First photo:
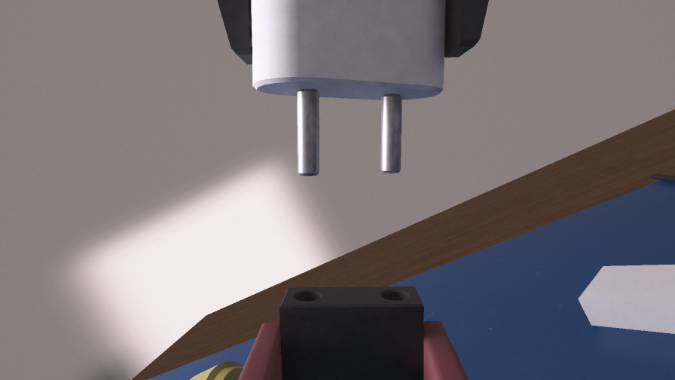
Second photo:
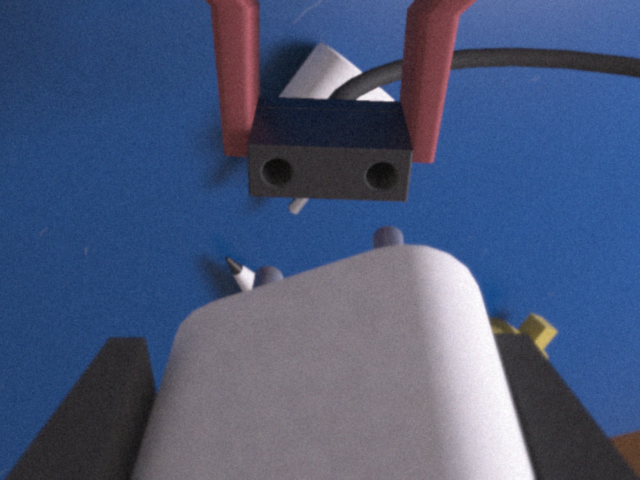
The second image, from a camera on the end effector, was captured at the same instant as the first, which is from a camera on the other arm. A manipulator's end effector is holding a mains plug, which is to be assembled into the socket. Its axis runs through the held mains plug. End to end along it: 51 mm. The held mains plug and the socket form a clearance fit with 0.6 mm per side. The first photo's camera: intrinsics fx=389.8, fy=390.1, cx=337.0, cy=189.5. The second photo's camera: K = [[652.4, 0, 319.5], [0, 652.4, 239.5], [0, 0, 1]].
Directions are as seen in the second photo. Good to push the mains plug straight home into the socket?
No. Twist the mains plug 25° clockwise, as seen from its back end. Then guide it straight in.

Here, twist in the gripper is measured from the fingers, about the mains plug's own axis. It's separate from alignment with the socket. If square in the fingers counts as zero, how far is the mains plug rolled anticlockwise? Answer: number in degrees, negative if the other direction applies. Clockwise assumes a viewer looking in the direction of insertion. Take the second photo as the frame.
+22
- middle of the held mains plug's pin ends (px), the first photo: (351, 173)
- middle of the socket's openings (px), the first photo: (351, 295)
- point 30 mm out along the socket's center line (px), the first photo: (348, 157)
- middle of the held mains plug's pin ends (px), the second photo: (326, 256)
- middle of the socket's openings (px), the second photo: (329, 174)
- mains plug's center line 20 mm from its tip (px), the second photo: (323, 350)
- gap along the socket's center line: 26.6 mm
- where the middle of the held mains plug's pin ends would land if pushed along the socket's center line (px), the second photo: (326, 172)
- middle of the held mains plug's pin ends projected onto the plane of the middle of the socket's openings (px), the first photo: (353, 295)
